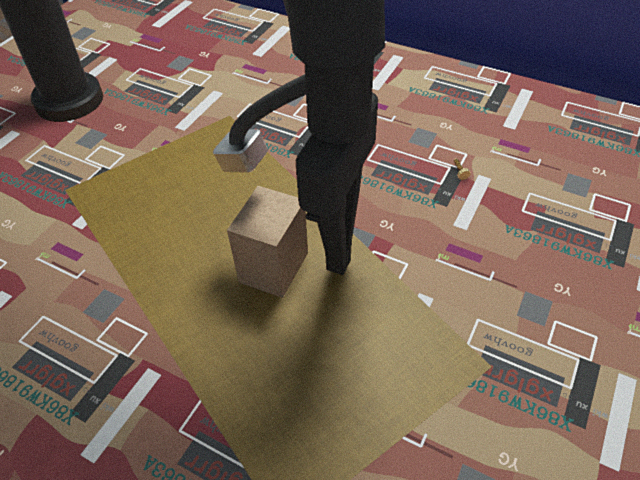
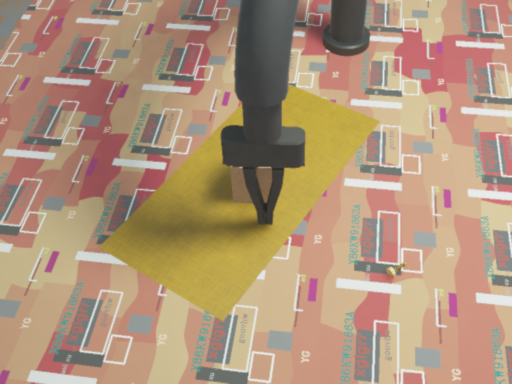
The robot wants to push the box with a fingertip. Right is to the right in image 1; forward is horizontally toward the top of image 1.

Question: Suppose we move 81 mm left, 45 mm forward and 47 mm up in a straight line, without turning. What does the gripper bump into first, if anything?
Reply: The box
